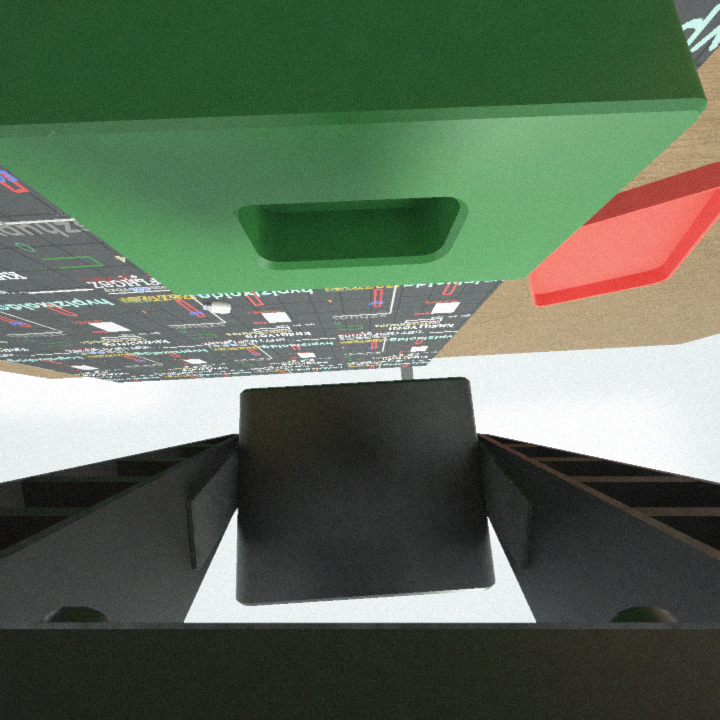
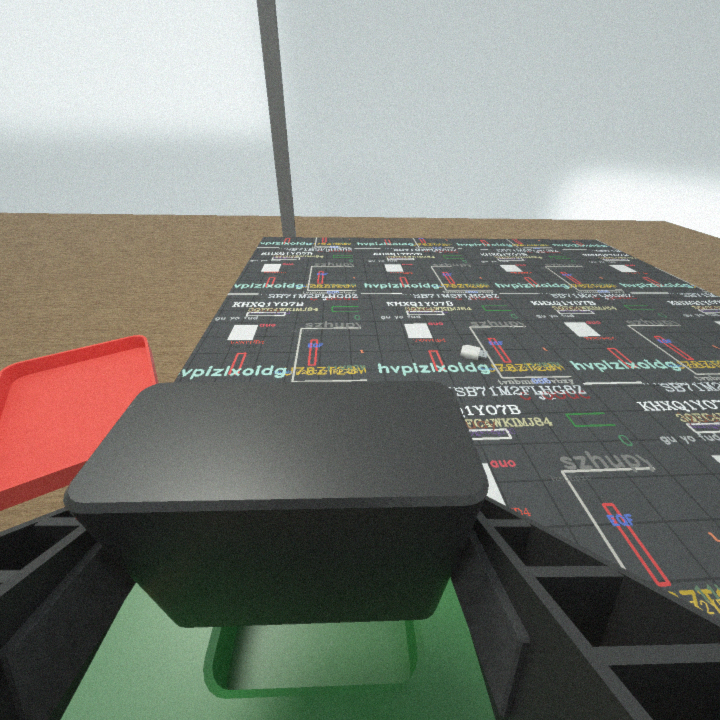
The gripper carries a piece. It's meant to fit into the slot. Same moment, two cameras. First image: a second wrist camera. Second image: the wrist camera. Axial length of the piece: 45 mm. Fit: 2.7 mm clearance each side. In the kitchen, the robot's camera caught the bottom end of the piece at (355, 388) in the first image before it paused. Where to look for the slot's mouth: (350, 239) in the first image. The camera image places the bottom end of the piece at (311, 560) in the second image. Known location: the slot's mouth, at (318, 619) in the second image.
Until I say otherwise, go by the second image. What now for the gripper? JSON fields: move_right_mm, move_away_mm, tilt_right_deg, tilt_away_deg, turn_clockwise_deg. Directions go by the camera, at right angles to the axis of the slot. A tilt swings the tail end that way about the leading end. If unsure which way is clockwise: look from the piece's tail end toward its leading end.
{"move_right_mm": -0.4, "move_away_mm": 1.2, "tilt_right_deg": 0, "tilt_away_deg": 0, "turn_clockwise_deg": 0}
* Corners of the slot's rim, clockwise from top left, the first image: (229, 211), (467, 201), (439, 260), (262, 268)
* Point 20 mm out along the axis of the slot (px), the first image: (353, 302)
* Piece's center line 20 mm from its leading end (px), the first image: (359, 467)
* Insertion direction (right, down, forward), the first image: [-0.05, -0.98, 0.21]
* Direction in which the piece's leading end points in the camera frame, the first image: [-0.06, -0.98, 0.21]
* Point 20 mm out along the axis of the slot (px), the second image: (314, 595)
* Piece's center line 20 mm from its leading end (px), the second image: (304, 514)
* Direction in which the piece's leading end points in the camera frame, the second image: [-0.02, 0.81, 0.59]
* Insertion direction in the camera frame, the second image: [-0.02, 0.81, 0.59]
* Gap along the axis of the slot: 44.8 mm
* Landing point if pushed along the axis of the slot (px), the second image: (320, 623)
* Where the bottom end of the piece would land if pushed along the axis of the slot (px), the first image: (348, 237)
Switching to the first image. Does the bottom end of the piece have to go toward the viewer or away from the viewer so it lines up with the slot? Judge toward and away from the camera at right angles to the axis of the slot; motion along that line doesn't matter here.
Away
